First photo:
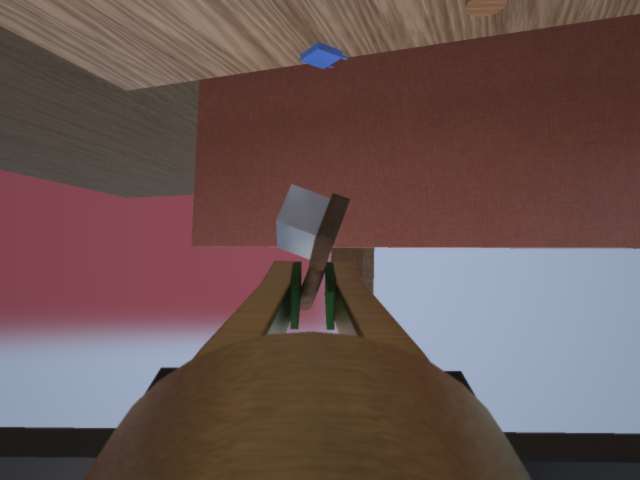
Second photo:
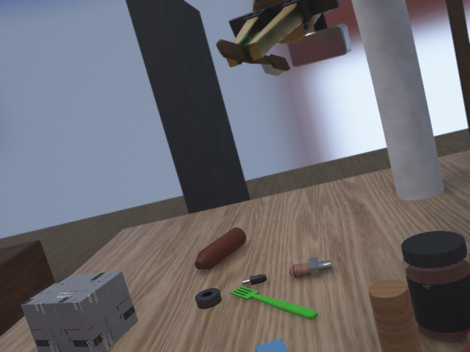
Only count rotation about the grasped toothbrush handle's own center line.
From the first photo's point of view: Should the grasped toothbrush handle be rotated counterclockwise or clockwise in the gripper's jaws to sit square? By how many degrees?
counterclockwise, 19°
